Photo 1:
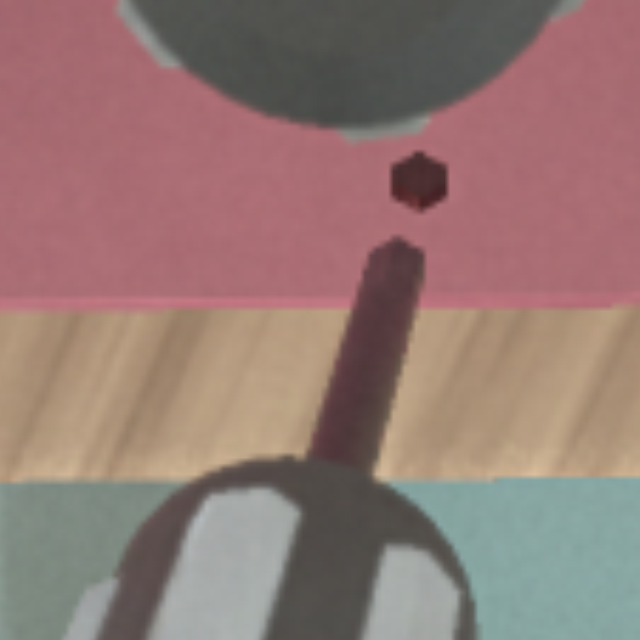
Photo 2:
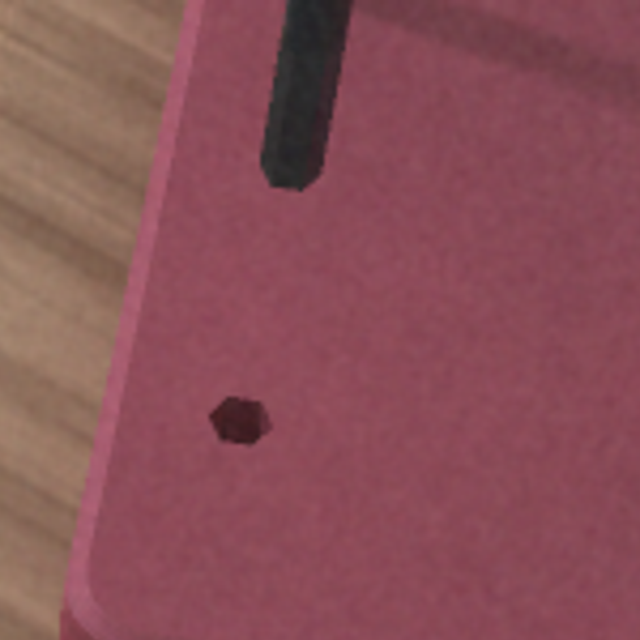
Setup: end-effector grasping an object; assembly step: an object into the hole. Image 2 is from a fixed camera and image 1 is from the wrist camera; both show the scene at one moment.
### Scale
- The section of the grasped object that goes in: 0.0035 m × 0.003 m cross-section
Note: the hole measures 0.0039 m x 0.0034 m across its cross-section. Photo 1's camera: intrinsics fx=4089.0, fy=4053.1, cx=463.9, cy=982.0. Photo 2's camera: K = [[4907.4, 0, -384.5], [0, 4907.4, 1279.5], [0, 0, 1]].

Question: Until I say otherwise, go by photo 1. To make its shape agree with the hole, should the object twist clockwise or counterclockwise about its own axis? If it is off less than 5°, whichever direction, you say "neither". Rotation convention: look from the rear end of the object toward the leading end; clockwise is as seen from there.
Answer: neither
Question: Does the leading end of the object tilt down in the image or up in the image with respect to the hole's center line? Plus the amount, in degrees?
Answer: up, 0.5°
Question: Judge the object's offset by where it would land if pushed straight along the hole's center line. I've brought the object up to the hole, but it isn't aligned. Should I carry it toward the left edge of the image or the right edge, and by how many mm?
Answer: The right edge, 0.9 mm
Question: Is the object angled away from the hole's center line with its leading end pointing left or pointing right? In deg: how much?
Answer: right, 3.0°
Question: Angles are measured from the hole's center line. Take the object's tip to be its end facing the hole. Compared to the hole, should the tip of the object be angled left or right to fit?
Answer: Left.
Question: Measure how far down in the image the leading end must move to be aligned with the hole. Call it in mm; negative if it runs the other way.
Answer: 0.1
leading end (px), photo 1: [397, 265]
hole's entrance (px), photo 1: [419, 181]
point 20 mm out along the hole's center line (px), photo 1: [412, 265]
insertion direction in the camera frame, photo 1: [0.01, -0.42, 0.91]
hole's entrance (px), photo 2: [240, 421]
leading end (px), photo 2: [289, 172]
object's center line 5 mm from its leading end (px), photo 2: [301, 105]
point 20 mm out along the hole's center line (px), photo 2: [284, 187]
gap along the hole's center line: 20.3 mm
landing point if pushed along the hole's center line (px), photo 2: [244, 410]
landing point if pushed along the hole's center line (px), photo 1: [404, 180]
